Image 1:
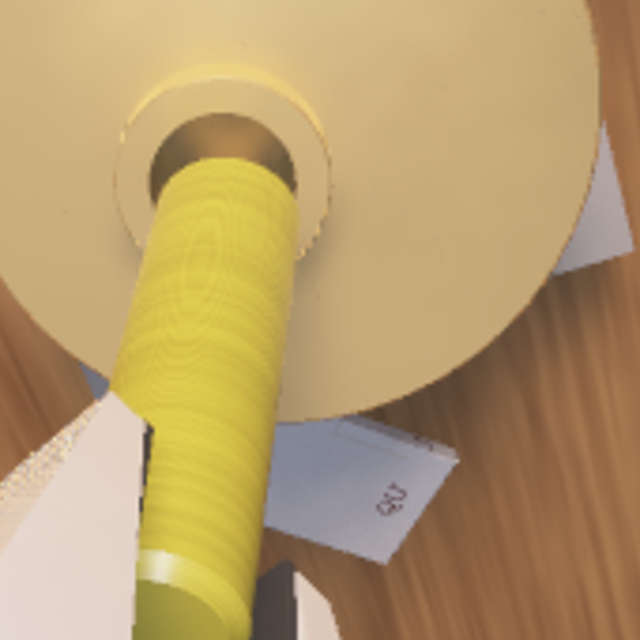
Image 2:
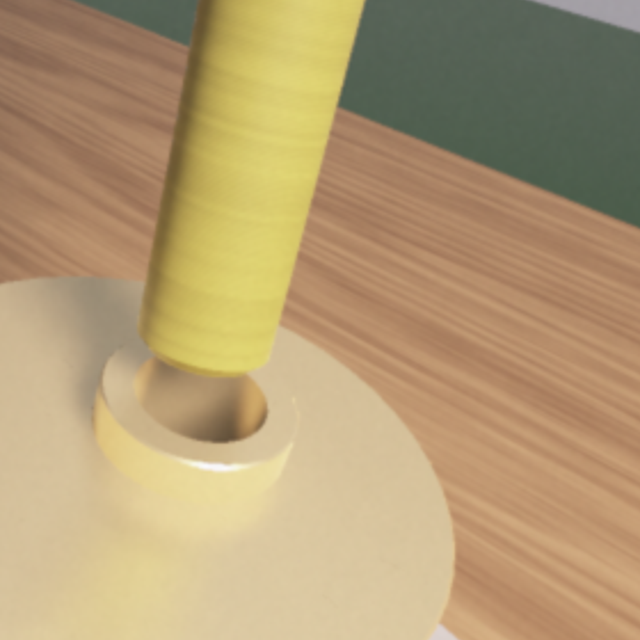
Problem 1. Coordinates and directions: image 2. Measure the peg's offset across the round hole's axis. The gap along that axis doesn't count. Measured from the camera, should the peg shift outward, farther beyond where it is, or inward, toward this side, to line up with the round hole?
Inward
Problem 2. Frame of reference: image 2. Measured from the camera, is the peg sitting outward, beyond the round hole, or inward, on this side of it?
Outward
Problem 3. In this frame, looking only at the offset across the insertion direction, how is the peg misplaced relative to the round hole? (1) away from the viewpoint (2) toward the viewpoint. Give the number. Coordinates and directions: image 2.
1
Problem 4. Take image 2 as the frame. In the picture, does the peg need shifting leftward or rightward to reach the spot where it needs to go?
It needs shifting rightward.
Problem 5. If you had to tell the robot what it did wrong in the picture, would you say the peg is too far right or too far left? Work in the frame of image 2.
I'd say it's too far left.
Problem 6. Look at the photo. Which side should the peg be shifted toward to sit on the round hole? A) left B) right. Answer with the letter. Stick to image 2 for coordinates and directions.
B
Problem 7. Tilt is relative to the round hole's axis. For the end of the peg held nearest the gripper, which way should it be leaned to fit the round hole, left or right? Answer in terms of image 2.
right
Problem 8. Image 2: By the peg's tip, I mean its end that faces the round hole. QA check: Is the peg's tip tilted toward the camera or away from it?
The tip is tilted 13° toward the camera.
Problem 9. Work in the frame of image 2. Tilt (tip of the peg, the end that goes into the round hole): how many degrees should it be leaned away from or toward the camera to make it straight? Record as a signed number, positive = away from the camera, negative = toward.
13°
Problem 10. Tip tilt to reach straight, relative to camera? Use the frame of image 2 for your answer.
13° away from the camera.
